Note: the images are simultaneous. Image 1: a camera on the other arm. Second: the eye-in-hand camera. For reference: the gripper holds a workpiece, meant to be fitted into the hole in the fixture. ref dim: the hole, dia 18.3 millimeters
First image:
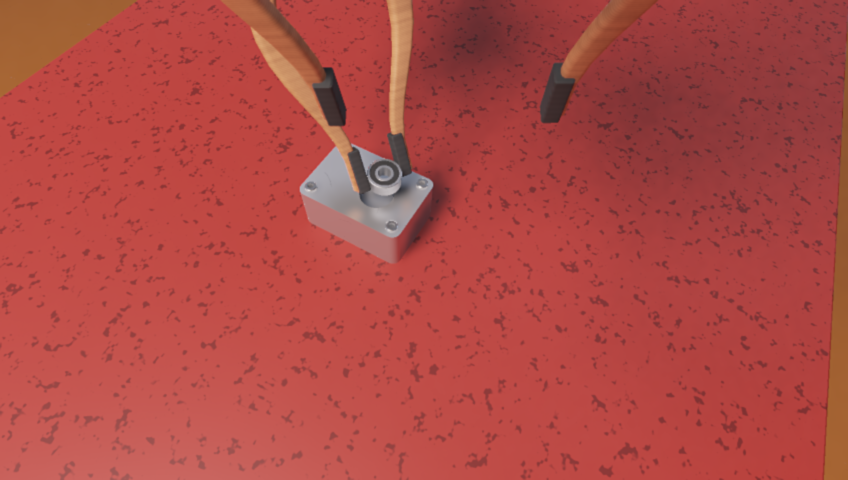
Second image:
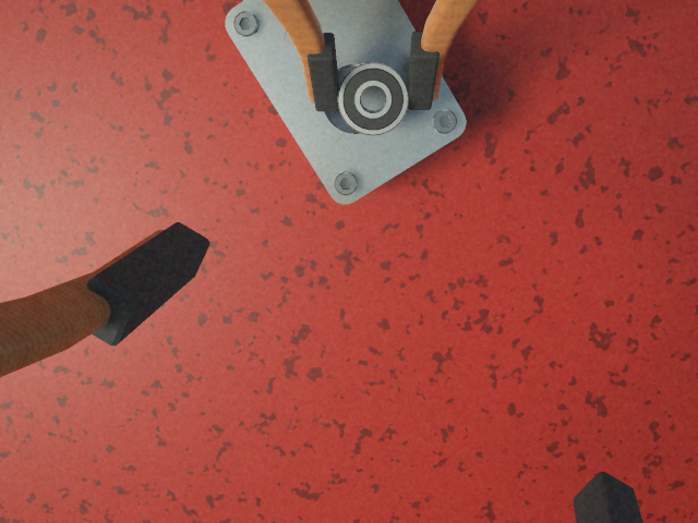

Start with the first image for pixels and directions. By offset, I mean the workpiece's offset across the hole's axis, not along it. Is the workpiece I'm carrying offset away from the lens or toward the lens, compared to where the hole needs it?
It's offset away from the lens.

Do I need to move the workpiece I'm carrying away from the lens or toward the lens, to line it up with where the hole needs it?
I need to move it toward the lens.

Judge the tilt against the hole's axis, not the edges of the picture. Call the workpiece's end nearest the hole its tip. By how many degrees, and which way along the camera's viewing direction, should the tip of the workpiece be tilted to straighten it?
6.6° toward the camera

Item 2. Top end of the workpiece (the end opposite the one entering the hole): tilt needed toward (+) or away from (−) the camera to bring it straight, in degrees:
-6.6°

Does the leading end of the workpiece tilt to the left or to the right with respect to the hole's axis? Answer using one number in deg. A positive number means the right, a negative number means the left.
-2.5

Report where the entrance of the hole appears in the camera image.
[376, 193]

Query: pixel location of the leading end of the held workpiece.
[384, 180]

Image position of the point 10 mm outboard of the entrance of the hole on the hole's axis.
[375, 181]

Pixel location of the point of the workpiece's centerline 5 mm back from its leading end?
[384, 175]

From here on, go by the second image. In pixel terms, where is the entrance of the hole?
[355, 99]

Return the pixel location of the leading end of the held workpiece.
[373, 97]

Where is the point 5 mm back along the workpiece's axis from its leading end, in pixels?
[373, 98]

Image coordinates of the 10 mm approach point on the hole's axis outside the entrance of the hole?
[354, 97]

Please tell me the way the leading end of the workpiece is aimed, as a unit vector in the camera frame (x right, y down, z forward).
[0.04, -0.32, 0.95]

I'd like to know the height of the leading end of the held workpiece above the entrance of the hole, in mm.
7.9

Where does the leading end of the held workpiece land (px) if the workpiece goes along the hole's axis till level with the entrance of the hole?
[373, 98]

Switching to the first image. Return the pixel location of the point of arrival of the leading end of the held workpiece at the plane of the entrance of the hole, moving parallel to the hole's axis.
[384, 190]

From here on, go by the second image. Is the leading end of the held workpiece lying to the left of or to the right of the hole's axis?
Right

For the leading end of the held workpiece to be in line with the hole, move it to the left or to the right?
Left
